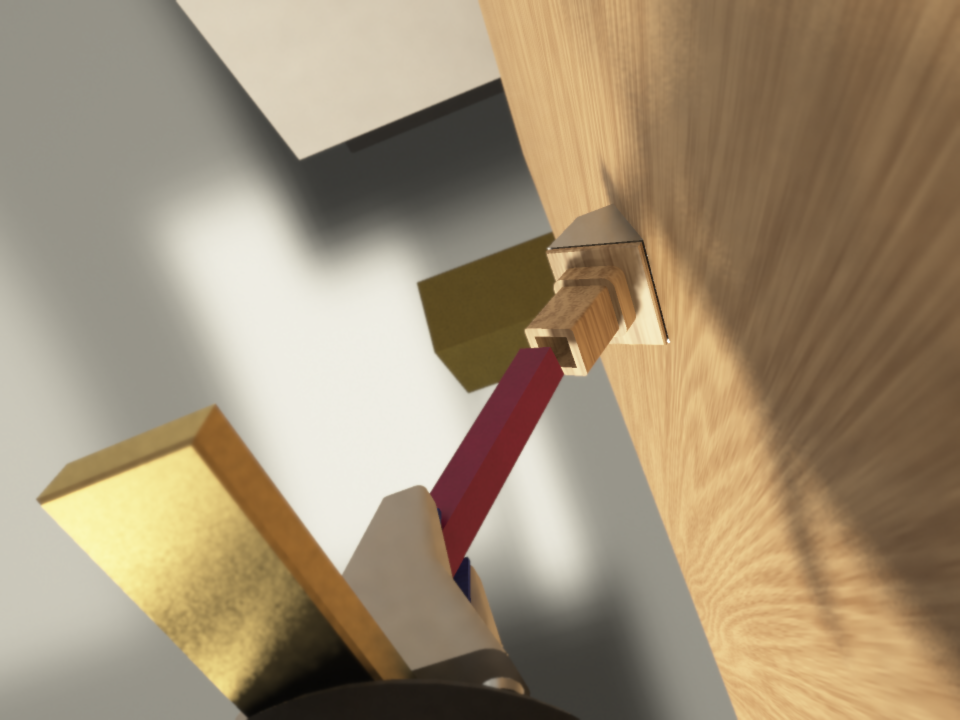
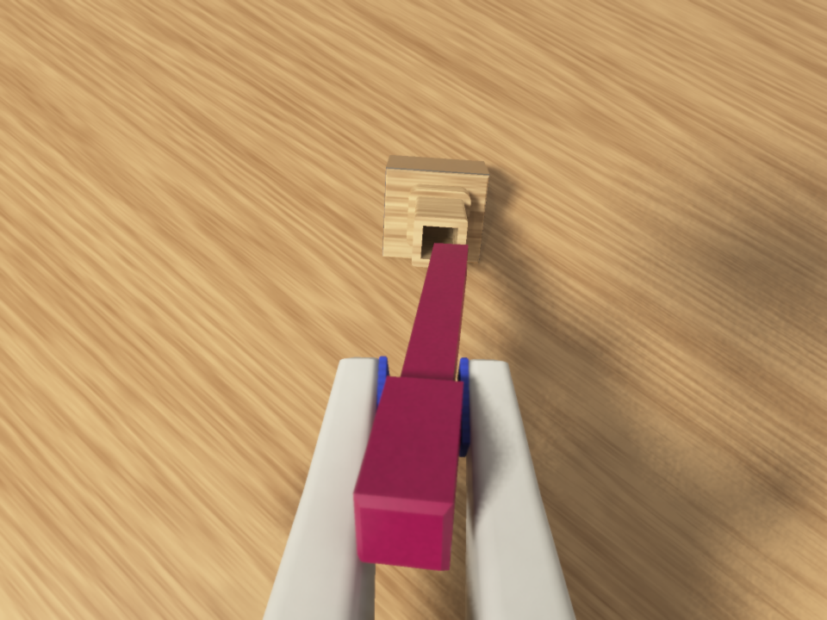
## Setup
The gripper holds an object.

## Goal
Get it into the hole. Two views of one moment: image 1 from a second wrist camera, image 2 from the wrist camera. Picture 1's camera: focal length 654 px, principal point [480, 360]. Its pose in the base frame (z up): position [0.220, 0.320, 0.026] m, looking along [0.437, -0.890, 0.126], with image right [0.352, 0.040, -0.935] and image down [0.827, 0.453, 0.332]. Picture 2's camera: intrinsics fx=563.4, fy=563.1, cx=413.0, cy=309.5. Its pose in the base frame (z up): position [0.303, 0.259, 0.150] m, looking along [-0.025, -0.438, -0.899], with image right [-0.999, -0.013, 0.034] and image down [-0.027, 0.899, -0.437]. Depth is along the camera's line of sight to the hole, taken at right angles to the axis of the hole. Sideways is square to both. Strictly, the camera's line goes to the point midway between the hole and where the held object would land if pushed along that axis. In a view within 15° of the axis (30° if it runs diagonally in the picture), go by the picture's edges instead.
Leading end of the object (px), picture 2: [450, 259]
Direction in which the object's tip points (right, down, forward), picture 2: [0.13, -0.48, 0.87]
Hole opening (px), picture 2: [439, 243]
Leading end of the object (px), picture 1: [542, 361]
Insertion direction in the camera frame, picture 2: [0.02, -0.44, 0.90]
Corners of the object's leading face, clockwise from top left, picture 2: [434, 243], [468, 244], [466, 275], [433, 273]
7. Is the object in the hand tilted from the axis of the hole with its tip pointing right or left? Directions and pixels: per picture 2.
Right
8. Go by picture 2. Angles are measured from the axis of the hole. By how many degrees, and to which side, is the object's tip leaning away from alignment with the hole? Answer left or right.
6 degrees, right
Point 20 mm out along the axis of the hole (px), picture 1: [514, 405]
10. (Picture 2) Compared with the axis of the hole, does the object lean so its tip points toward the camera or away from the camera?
Toward
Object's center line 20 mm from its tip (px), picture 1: [504, 424]
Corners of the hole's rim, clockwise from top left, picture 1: [534, 336], [566, 337], [577, 368], [545, 366]
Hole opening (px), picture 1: [555, 352]
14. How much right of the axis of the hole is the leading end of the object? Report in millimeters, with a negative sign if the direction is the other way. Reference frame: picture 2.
2.5
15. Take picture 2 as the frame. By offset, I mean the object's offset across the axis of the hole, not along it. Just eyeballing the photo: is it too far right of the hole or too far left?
It's too far right.
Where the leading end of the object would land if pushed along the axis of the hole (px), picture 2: [449, 249]
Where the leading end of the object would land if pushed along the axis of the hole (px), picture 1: [556, 342]
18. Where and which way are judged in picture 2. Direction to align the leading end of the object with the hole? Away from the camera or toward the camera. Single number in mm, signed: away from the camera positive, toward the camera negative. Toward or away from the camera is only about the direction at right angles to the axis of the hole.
-1.7
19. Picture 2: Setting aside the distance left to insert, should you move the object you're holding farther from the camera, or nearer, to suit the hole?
Nearer
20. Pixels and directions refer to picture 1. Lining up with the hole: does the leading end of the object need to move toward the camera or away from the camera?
Away
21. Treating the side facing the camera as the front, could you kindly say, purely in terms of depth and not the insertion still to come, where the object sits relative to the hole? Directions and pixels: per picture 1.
In front of it
